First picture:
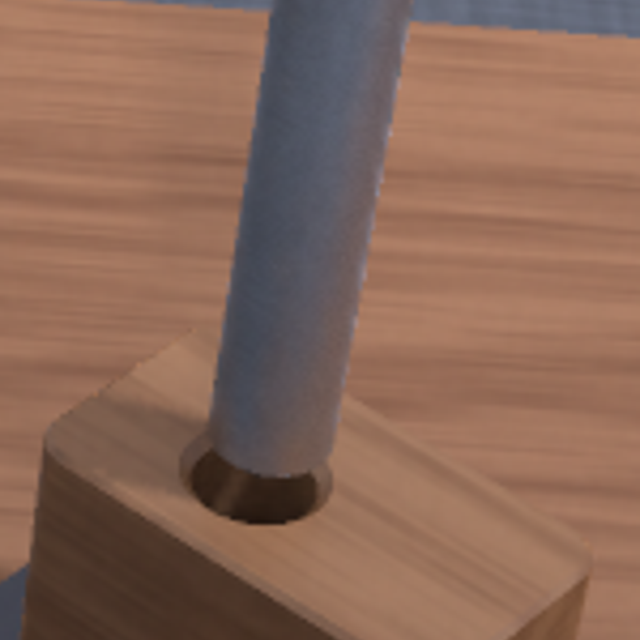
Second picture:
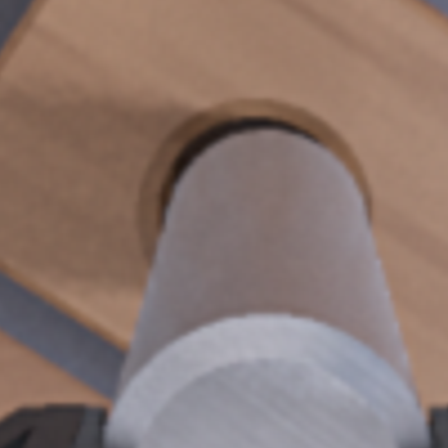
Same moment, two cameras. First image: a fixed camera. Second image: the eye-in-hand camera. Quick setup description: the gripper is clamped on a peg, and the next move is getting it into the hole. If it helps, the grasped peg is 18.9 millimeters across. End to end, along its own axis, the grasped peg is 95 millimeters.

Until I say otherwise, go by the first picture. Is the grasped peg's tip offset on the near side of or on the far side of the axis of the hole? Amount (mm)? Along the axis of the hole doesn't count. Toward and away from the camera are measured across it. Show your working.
Tip at (268, 445), hole at (255, 474)
Gap along the axis ≈ 6.0 mm
Pushed straight in, it lands at (263, 475)
Its miss has a component of 0.5 px to the near side
Scale that way ≈ 4.3 px/mm
Offset = 0.5 / 4.3 = 0.1 mm
=> Near side, 0.1 mm

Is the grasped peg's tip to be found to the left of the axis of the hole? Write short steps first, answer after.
Tip at (268, 445), hole at (255, 474)
Gap along the axis ≈ 6.0 mm
Pushed straight in, it lands at (263, 475)
Its miss has a component of 8.2 px right
Scale that way ≈ 6.74 px/mm
Offset = 8.2 / 6.74 = 1.2 mm
=> No

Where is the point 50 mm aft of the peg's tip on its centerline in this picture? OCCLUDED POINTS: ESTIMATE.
(313, 174)

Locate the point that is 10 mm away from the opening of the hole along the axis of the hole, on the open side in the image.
(264, 422)

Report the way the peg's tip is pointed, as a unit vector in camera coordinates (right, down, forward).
[-0.06, 0.78, 0.62]

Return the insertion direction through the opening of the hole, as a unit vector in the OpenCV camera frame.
[-0.06, 0.78, 0.62]

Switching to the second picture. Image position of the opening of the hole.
(254, 215)

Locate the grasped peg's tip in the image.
(267, 225)

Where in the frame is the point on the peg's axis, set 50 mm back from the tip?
(267, 329)

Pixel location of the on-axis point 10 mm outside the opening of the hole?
(254, 231)

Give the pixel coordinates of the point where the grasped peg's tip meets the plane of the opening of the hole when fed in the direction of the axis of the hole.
(267, 216)
